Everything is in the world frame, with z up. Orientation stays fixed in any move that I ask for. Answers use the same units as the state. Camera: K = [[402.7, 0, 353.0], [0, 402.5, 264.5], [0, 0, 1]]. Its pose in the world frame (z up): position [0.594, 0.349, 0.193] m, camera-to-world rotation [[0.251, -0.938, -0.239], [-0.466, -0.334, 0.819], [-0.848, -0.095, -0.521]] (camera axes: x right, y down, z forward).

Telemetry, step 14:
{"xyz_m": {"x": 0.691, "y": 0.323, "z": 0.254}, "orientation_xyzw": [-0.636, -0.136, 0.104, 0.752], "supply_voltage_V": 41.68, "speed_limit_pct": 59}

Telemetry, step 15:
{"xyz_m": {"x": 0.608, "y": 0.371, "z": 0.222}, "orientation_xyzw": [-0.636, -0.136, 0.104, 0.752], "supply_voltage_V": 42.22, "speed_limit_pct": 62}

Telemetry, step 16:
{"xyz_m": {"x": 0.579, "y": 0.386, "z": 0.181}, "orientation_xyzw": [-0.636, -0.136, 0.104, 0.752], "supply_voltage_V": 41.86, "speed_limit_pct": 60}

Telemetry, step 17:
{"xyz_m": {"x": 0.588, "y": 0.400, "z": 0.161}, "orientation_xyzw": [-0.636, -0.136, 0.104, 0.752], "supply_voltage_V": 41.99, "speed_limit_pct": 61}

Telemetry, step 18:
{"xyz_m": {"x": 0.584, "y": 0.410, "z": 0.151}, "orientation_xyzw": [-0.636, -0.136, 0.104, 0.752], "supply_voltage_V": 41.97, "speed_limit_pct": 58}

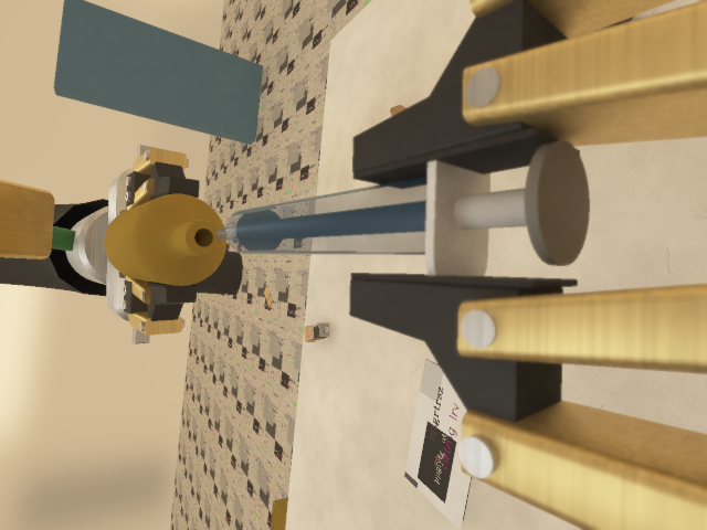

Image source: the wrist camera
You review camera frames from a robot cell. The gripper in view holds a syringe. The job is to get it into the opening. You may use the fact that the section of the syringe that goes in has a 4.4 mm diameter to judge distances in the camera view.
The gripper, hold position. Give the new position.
{"x": 0.584, "y": 0.410, "z": 0.151}
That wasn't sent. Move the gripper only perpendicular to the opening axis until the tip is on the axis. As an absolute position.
{"x": 0.584, "y": 0.411, "z": 0.147}
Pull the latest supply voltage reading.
41.97 V
